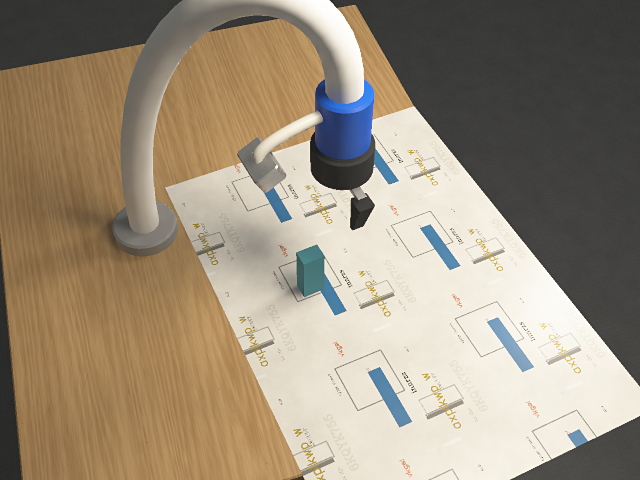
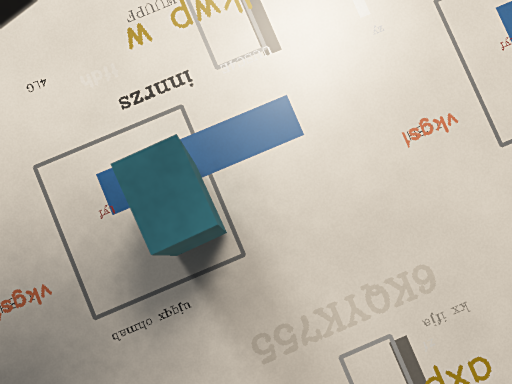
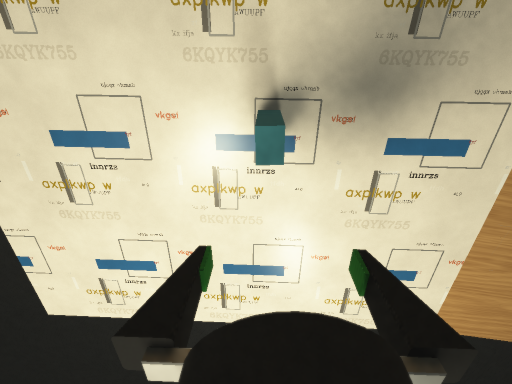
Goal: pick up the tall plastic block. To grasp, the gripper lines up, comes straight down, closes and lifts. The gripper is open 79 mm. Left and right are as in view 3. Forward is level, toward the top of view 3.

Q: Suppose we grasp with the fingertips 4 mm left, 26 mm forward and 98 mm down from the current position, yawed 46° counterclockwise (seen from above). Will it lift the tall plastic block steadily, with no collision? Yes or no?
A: No
